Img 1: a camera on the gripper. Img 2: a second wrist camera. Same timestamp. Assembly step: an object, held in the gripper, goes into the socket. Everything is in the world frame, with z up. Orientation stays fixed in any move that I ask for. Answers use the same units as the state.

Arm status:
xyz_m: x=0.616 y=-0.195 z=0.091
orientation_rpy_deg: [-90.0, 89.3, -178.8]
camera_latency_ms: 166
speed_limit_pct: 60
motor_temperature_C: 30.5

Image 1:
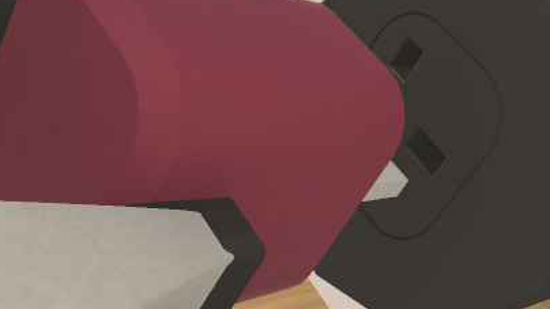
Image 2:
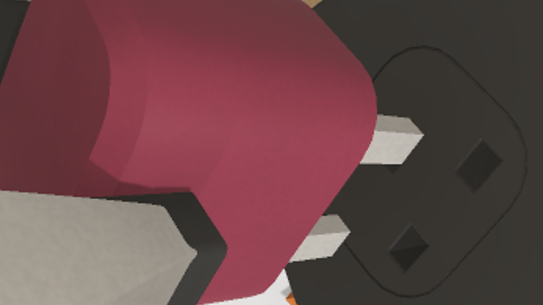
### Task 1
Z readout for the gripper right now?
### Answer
0.091 m
